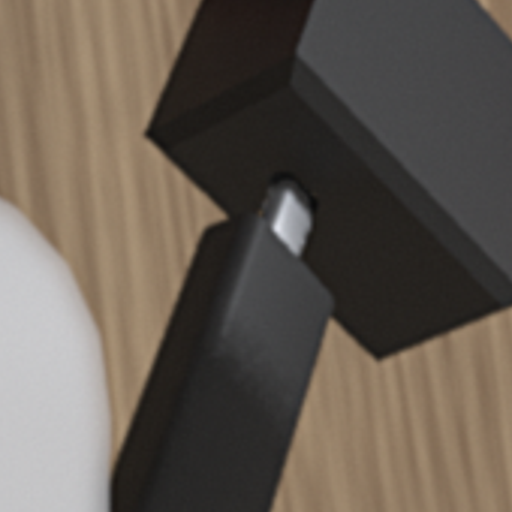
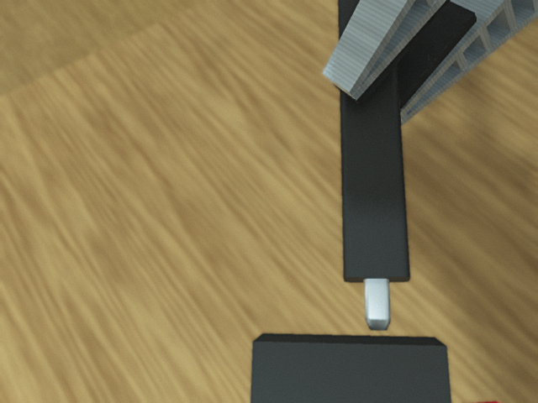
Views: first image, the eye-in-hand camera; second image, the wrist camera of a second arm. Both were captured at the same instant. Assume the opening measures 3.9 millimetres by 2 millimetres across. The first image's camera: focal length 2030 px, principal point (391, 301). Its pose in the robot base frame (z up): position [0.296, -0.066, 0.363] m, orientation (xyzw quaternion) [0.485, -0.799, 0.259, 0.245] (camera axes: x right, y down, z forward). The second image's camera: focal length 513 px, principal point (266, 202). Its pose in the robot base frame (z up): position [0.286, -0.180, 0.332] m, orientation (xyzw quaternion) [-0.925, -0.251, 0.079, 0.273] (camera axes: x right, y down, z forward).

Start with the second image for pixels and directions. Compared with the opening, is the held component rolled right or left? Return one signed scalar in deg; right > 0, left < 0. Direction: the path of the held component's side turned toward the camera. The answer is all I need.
-5
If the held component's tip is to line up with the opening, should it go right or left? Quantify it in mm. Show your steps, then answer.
Tip at (378, 330), opening at (373, 338)
Gap along the axis ≈ 1.0 mm
Pushed straight in, it lands at (378, 338)
Its miss has a component of 5.3 px right
Scale that way ≈ 7.19 px/mm
Offset = 5.3 / 7.19 = 0.7 mm
So: Left, 0.7 mm
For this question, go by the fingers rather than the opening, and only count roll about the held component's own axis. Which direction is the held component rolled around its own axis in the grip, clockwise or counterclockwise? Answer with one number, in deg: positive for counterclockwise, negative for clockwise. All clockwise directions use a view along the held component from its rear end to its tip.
23
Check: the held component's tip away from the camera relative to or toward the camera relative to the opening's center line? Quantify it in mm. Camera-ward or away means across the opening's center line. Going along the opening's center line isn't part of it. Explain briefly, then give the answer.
The second image: tip at (378, 330), opening at (373, 338)
The first image: tip at (294, 192), opening at (293, 193)
Let g be the gap along the axis, d the offset away from the second image's camera, and s the offset to the right in the second image
s ≈ 0.7 mm
In the second image it looks 1.1 mm out along the axis: 1.0 g - 0.07 d = 1.1
In the first image it looks 0.0 mm across the axis (right is positive): -0.67 d - 0.74 s = 0.0
Solving: g = 1.0 mm, d = -0.8 mm
So: Toward, 0.8 mm
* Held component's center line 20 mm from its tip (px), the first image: (216, 421)
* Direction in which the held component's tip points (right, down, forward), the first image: [0.20, -0.71, 0.67]
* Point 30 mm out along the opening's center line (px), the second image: (366, 146)
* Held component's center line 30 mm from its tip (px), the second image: (370, 138)
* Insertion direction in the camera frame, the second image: [-0.03, 0.95, -0.32]
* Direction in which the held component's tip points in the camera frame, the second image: [-0.03, 0.95, -0.32]
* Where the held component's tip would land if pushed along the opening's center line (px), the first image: (297, 182)
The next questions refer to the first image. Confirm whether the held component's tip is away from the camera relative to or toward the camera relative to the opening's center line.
Toward
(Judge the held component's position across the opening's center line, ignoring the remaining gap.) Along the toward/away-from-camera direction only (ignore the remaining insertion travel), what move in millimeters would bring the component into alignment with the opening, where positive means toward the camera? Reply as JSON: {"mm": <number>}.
{"mm": -1.1}
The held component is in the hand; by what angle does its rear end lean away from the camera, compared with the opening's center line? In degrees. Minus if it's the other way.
0
